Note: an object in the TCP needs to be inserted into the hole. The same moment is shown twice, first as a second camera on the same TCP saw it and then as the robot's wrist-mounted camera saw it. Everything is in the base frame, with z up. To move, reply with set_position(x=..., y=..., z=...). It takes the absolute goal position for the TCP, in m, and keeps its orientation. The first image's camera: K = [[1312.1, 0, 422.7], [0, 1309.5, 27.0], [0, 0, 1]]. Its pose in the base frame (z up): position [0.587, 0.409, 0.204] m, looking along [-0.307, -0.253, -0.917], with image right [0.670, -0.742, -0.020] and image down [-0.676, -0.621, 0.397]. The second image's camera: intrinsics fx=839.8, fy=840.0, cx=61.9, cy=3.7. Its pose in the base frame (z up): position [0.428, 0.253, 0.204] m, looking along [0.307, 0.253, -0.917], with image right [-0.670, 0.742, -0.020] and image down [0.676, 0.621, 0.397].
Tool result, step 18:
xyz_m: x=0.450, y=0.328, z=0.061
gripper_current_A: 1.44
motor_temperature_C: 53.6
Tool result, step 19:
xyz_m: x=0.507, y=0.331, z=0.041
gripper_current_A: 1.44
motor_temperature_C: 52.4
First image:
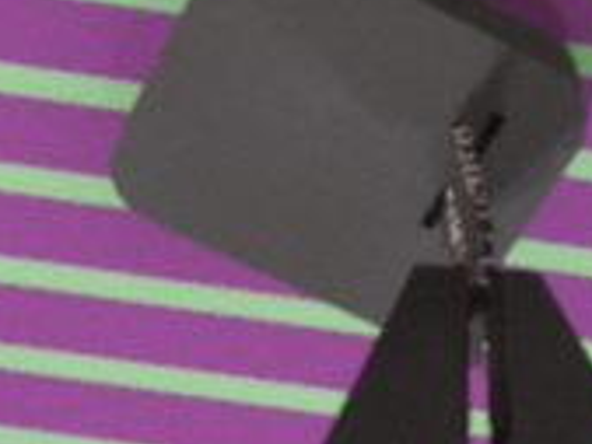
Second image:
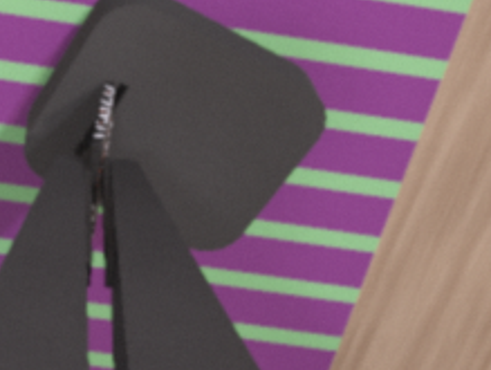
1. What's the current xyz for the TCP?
x=0.507, y=0.331, z=0.041
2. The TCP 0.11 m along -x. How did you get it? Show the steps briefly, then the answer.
Now at x=0.507, y=0.331, z=0.041
Move by x=-0.110, y=0.000, z=0.000
x: 0.507 - 0.110 = 0.397
y: 0.331 + 0.000 = 0.331
z: 0.041 + 0.000 = 0.041
Answer: set_position(x=0.397, y=0.331, z=0.041)
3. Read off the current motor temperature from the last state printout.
52.4 C
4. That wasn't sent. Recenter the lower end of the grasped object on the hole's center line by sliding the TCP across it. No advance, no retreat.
set_position(x=0.509, y=0.330, z=0.041)
